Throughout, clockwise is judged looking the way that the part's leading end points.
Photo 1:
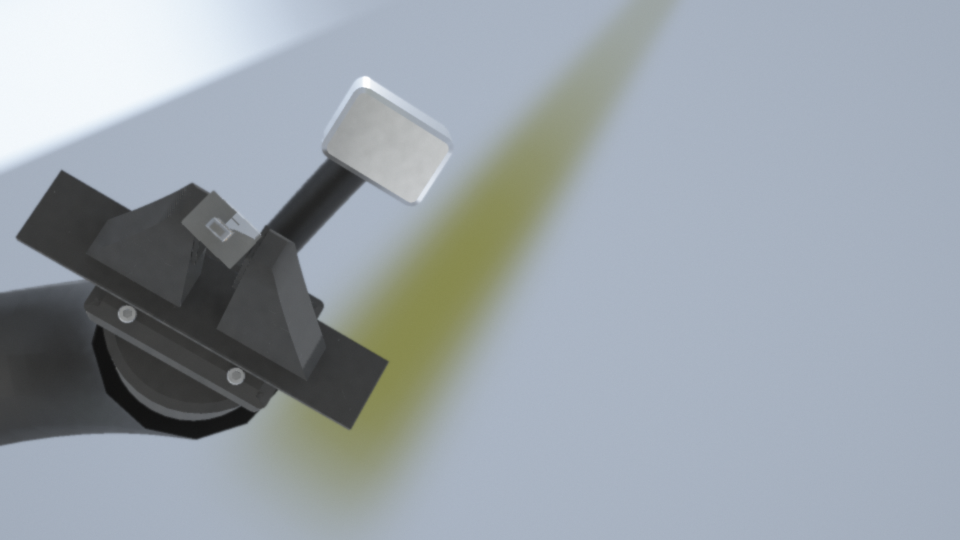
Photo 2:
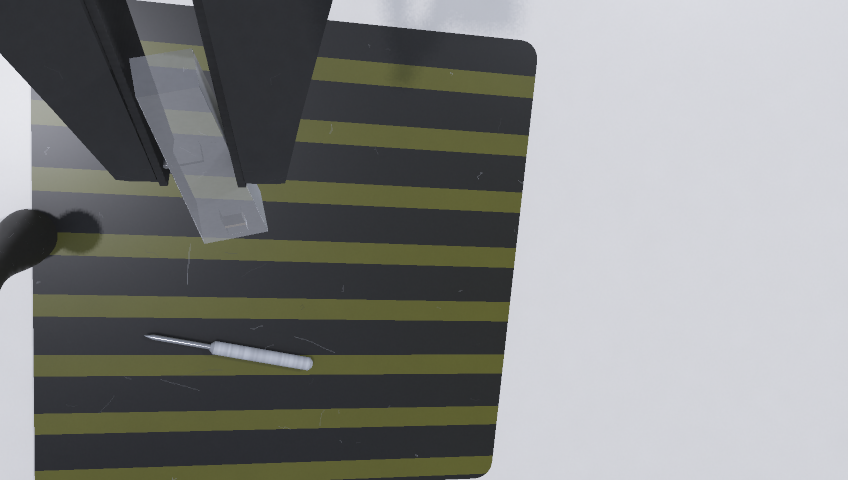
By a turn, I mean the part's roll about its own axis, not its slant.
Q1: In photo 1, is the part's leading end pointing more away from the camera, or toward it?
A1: toward
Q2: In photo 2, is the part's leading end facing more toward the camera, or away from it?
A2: away
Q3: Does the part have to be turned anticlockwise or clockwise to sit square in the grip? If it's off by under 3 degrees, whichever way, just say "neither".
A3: clockwise
